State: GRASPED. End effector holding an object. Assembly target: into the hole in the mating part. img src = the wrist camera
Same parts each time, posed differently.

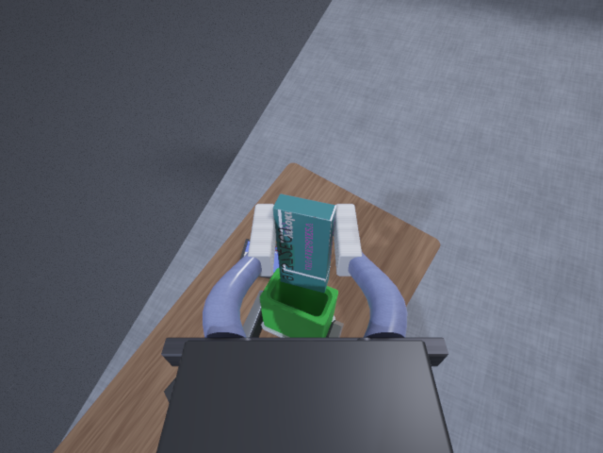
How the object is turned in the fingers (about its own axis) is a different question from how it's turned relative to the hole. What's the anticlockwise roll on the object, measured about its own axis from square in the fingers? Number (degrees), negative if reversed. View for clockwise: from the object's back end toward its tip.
-17
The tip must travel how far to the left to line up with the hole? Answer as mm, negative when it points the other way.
2.7
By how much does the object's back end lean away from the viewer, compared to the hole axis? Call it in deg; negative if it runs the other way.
1
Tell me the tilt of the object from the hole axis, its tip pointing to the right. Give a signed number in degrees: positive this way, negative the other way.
1
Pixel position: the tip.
[304, 280]
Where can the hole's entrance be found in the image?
[299, 294]
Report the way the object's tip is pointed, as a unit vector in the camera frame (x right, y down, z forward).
[0.00, 0.67, 0.75]
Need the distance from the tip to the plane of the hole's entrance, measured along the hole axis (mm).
6.6

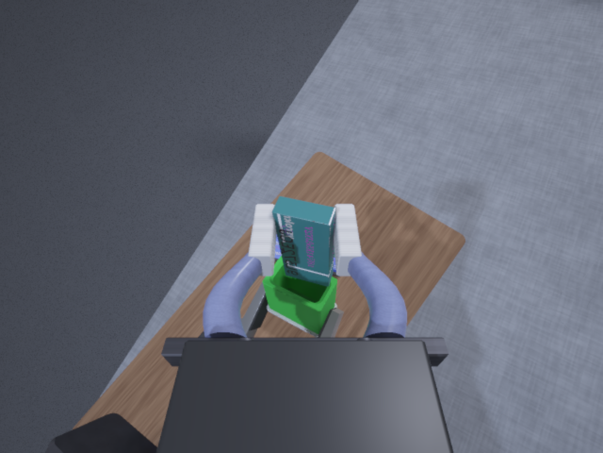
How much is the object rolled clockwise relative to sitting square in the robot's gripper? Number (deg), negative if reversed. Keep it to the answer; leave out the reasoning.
18
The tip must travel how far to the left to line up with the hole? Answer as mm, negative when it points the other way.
5.5
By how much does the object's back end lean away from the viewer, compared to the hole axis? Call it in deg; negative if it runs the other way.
-3
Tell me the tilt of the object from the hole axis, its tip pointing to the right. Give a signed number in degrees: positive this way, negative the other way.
2
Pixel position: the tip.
[309, 273]
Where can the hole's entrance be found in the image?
[299, 280]
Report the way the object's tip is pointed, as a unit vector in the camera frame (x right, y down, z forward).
[0.05, 0.59, 0.81]
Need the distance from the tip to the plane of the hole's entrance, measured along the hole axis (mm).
9.3

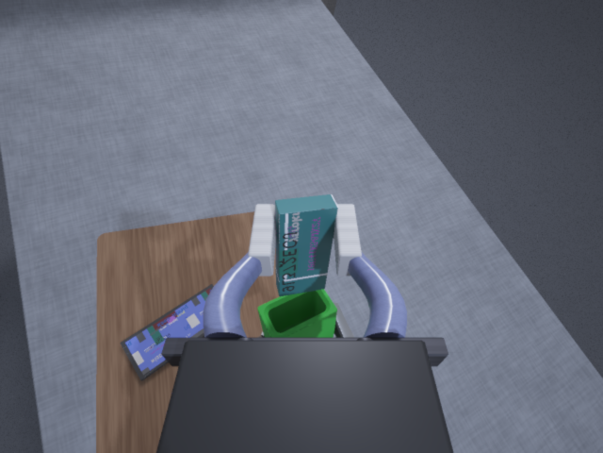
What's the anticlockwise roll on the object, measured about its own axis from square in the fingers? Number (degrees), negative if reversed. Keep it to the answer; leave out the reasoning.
14
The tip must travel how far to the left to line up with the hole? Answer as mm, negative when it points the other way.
2.1
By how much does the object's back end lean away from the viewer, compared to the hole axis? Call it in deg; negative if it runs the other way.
5
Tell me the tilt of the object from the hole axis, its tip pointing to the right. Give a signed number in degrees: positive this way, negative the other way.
-4
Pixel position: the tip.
[300, 285]
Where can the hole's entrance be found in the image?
[297, 308]
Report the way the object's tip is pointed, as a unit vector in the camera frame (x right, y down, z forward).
[-0.06, 0.73, 0.68]
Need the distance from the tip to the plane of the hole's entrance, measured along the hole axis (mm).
11.4

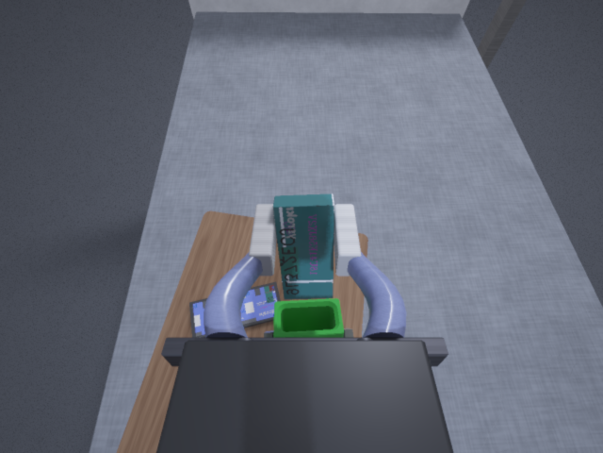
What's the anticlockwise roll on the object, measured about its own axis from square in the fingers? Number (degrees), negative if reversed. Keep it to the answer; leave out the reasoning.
0
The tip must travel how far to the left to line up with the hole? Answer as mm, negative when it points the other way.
0.6
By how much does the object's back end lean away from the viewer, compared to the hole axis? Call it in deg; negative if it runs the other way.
7
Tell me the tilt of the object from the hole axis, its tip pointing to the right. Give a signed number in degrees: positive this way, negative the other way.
1
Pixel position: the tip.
[308, 292]
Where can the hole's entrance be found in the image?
[307, 316]
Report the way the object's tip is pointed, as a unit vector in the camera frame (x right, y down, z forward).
[0.04, 0.81, 0.59]
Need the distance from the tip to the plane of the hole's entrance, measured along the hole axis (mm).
22.3

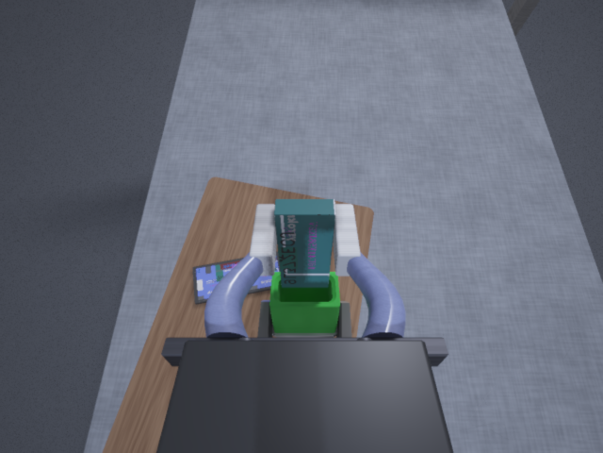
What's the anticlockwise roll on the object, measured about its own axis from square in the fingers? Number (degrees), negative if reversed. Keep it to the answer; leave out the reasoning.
0
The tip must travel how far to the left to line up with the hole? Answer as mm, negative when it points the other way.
0.0
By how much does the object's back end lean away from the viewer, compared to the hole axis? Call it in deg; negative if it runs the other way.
0
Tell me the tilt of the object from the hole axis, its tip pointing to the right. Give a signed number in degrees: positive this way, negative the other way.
0
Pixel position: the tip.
[304, 280]
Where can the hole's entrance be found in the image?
[304, 288]
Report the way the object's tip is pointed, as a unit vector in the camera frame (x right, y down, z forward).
[0.00, 0.67, 0.75]
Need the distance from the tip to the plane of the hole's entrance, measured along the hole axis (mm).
8.3

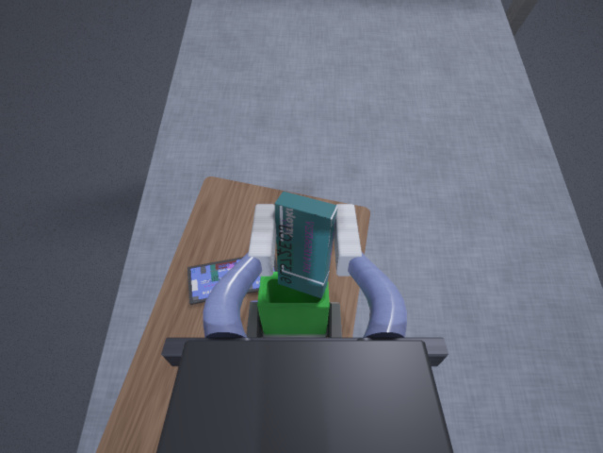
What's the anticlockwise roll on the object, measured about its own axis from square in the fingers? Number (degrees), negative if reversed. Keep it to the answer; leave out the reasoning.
-21
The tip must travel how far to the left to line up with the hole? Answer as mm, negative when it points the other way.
4.9
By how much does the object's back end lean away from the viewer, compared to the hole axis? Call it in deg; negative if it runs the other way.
4
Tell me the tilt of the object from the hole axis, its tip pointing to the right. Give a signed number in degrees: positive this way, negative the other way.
-2
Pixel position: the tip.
[302, 284]
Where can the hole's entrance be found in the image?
[293, 288]
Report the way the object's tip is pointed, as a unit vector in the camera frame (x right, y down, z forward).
[-0.03, 0.72, 0.70]
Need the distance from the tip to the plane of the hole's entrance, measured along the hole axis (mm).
6.2

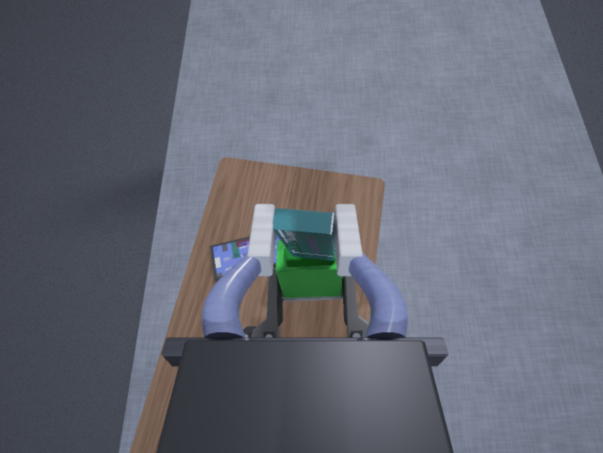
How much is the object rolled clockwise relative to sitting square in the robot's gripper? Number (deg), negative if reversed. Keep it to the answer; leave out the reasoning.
7
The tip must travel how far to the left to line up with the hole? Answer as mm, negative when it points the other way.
3.1
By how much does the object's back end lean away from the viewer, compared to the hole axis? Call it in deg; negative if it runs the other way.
-21
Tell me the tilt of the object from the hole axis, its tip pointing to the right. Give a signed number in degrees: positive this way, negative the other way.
4
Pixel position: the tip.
[313, 250]
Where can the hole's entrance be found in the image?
[308, 253]
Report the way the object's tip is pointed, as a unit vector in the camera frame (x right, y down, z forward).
[0.11, 0.28, 0.95]
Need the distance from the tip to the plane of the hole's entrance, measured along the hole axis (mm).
3.6

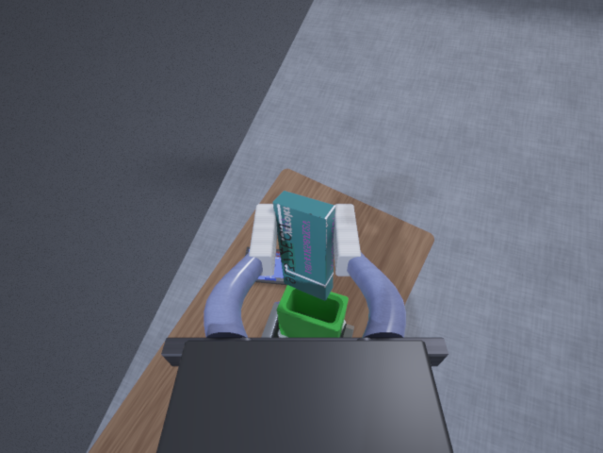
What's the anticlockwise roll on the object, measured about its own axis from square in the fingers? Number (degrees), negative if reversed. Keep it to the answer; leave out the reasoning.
-28
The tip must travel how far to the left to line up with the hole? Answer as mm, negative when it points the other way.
-2.8
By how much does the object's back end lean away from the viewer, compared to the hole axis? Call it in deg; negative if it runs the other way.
6
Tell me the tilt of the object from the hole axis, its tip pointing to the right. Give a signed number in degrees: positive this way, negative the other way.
2
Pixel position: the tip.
[308, 285]
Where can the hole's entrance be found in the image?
[312, 303]
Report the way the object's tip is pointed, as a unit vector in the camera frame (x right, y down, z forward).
[0.04, 0.73, 0.68]
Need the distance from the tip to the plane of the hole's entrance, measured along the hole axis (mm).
24.1
